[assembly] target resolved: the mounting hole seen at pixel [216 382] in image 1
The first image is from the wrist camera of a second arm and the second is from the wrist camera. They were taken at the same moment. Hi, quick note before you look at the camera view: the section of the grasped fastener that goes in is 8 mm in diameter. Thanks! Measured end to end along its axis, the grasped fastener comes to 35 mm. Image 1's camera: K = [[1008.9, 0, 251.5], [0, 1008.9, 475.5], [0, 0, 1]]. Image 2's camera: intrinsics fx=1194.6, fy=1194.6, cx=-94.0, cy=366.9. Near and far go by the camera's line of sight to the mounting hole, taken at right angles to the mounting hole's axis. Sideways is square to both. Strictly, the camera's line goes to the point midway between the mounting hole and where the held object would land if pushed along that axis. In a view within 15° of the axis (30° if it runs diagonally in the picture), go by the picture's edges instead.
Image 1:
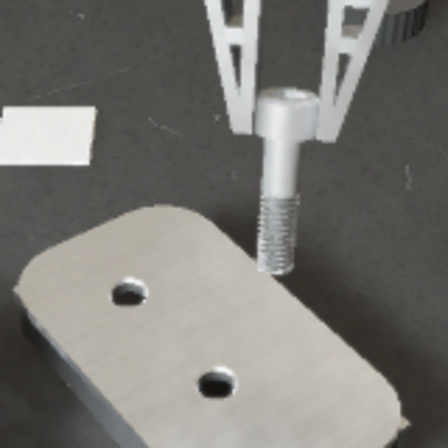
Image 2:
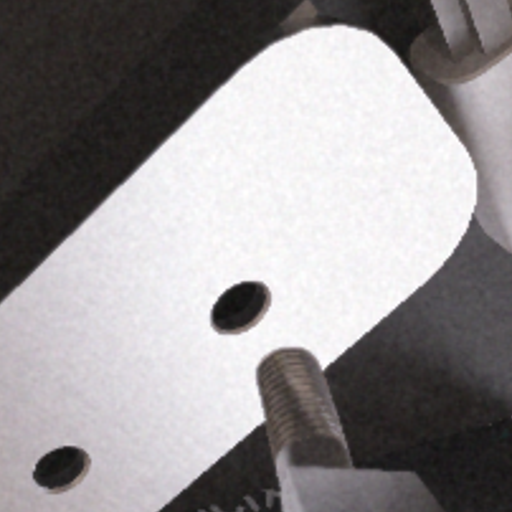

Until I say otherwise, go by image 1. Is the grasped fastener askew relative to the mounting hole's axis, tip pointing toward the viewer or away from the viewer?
toward

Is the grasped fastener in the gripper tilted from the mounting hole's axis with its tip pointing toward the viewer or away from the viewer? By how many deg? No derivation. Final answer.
20 degrees toward

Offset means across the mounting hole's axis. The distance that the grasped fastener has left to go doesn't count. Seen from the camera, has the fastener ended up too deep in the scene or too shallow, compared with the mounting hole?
Too deep

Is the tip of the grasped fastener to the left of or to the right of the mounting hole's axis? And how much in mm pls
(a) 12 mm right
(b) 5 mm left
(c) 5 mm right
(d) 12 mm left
a

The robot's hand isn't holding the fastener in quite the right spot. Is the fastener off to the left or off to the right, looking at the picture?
It's off to the right.

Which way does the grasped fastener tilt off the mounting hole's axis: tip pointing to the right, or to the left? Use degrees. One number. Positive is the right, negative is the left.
-3

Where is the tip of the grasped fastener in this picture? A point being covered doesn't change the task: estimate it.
(274, 267)

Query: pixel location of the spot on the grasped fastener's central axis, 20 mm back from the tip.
(282, 172)

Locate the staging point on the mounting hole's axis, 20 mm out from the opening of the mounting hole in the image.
(215, 319)

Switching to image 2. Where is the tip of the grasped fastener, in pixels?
(287, 369)

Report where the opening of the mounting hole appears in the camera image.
(240, 308)

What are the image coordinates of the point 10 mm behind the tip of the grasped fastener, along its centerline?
(302, 423)

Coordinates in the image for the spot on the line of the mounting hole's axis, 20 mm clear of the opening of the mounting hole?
(313, 392)

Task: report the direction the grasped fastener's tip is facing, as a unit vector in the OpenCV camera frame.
[0.08, -0.61, 0.79]

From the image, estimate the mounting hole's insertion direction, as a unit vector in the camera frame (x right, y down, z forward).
[-0.27, -0.59, 0.76]

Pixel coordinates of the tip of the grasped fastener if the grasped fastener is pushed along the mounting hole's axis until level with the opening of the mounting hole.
(187, 253)

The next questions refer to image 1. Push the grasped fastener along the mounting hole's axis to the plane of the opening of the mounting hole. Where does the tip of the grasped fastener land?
(270, 355)
